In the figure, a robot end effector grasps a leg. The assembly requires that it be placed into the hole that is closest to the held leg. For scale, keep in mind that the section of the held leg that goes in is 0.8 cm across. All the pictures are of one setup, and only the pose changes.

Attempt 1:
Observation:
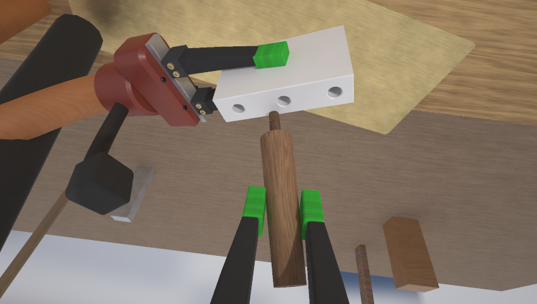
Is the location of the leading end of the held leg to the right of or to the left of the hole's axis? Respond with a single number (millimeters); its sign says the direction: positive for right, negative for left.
-7
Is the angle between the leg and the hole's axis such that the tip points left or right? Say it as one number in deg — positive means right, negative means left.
-7.8
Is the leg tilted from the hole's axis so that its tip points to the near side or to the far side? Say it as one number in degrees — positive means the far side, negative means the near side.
-2.9
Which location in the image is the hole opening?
[283, 101]
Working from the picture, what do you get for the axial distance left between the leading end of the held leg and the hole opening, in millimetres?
3 mm

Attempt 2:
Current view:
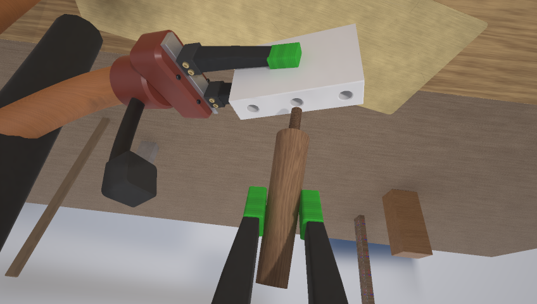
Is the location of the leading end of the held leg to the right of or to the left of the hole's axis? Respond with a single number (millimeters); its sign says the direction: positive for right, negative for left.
0
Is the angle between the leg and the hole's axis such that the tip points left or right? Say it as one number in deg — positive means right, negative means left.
5.6
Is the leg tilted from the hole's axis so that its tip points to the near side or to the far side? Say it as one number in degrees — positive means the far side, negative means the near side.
-1.1
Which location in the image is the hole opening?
[296, 103]
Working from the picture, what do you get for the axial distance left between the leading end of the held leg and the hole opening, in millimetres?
10 mm

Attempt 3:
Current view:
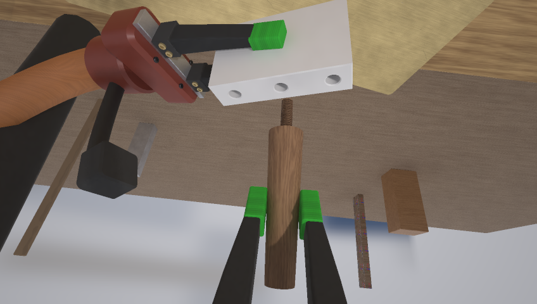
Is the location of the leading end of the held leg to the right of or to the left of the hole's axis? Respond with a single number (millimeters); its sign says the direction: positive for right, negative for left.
5
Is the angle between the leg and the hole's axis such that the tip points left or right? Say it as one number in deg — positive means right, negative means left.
-0.3
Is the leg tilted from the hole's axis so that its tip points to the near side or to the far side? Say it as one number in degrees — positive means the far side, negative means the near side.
-6.0
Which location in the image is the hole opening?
[280, 88]
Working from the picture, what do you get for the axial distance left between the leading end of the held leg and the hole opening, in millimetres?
11 mm

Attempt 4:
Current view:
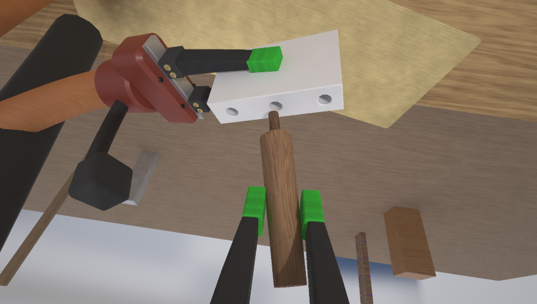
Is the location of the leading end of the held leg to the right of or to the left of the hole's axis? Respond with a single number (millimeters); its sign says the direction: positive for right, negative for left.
-1
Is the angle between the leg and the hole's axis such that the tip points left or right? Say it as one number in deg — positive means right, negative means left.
-9.6
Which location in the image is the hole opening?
[275, 106]
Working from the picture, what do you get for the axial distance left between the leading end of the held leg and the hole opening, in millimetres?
3 mm

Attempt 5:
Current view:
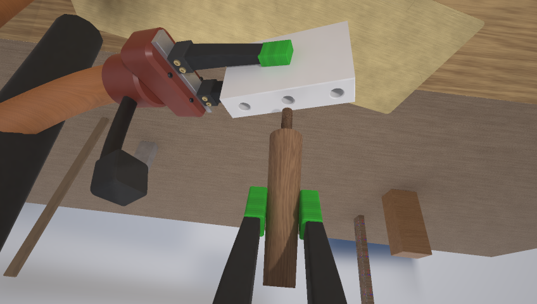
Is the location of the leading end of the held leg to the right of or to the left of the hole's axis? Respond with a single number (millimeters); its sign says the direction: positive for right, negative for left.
0
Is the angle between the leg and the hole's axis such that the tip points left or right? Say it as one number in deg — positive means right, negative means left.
0.0
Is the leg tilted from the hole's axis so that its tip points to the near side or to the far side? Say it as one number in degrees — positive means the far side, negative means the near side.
0.0
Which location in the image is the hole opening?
[287, 100]
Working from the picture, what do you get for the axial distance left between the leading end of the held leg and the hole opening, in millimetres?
9 mm

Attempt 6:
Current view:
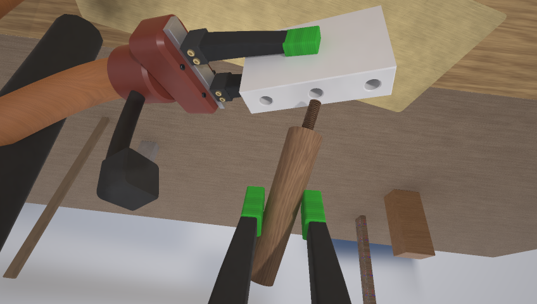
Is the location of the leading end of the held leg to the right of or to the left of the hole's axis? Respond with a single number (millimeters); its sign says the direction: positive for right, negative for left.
0
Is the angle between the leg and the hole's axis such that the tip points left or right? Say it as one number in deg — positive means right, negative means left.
17.2
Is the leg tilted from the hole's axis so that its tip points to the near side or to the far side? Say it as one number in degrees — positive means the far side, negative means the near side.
-12.0
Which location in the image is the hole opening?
[315, 93]
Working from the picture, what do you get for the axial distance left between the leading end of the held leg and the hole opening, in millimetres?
8 mm

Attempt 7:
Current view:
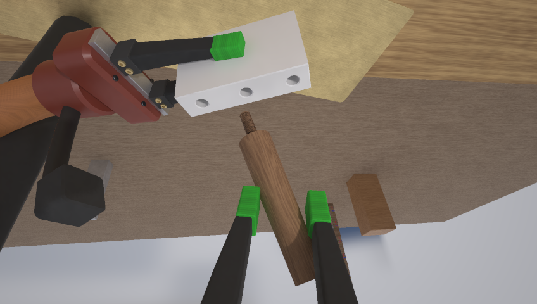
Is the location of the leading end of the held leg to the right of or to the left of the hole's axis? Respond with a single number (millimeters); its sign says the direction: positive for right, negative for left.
-2
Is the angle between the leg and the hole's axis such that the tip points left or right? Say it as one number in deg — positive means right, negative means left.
-13.9
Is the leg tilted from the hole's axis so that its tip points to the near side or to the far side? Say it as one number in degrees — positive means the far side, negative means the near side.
0.6
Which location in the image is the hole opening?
[246, 92]
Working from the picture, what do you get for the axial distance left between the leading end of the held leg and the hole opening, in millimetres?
17 mm
